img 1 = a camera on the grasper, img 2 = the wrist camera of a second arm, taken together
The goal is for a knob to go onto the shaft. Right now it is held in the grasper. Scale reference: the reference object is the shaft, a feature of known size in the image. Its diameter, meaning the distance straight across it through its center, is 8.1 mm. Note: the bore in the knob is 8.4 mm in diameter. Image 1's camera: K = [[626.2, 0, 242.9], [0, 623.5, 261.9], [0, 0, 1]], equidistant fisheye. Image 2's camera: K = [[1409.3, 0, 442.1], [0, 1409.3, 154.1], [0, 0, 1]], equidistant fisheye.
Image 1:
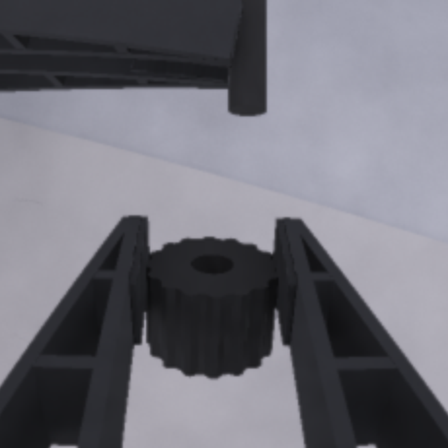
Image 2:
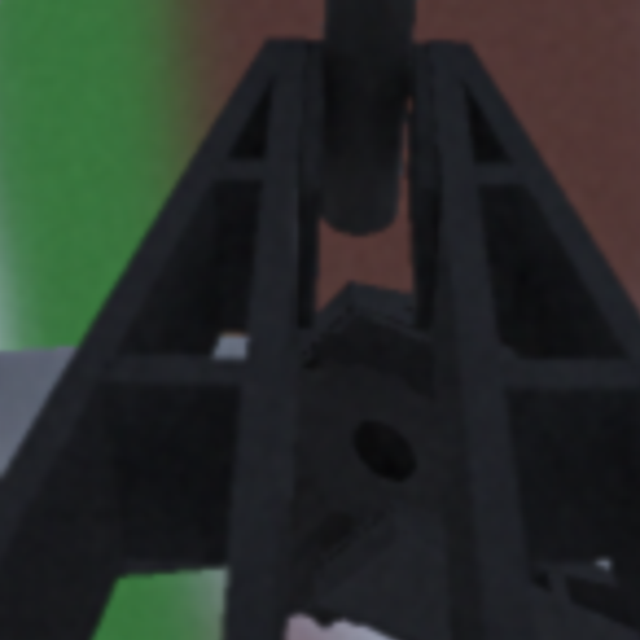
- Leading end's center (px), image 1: (212, 264)
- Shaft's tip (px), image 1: (247, 110)
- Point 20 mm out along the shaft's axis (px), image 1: (246, 205)
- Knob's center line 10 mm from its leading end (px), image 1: (211, 308)
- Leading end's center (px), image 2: (384, 450)
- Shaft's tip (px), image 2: (358, 206)
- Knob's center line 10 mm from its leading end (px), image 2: (339, 498)
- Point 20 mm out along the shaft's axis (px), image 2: (350, 338)
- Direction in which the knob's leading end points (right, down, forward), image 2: [0.55, -0.68, -0.48]
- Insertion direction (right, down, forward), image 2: [0.08, -0.74, -0.67]
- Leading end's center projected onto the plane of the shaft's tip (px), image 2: (402, 254)
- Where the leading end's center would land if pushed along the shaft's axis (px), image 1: (214, 105)
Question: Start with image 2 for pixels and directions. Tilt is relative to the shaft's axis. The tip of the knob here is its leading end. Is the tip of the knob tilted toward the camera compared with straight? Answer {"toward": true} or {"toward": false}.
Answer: {"toward": false}
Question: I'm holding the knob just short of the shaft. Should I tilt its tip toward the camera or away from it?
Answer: Toward the camera.
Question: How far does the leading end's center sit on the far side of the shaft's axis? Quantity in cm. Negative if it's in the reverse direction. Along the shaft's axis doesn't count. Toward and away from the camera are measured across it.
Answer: -0.61
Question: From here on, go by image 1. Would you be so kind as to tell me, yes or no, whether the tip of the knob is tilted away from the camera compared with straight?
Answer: No
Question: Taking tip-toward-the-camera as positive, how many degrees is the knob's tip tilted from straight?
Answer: 29 degrees
